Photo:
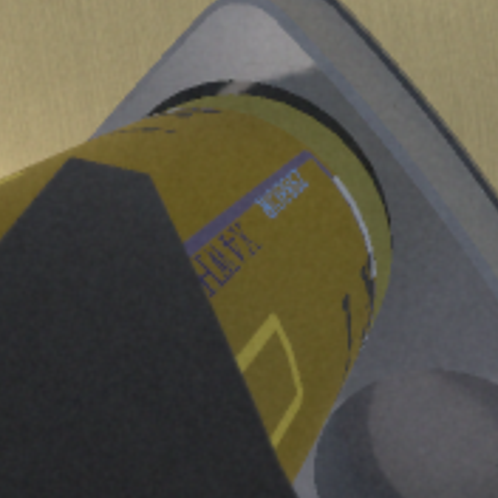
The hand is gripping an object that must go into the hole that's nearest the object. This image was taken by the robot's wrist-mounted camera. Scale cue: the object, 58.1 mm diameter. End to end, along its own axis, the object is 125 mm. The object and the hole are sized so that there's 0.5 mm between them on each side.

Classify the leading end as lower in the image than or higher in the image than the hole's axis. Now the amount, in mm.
1.5 mm lower
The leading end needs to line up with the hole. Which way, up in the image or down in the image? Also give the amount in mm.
1.5 mm up
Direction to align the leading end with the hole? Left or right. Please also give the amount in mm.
1.4 mm left
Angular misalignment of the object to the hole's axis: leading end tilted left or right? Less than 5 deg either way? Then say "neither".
neither
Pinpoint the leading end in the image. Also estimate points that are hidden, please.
(246, 239)
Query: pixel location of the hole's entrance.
(243, 228)
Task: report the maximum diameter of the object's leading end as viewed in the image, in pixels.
275
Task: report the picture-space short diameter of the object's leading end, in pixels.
237
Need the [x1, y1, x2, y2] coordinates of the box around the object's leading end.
[126, 103, 382, 361]
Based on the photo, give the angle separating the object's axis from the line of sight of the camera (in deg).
28
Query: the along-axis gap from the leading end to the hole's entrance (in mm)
1.2
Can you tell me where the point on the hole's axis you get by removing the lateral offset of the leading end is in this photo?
(240, 230)
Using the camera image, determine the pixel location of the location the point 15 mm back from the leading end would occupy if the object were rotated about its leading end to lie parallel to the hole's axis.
(217, 266)
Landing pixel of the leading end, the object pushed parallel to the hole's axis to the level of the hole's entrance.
(248, 237)
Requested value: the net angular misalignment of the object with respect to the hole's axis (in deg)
0
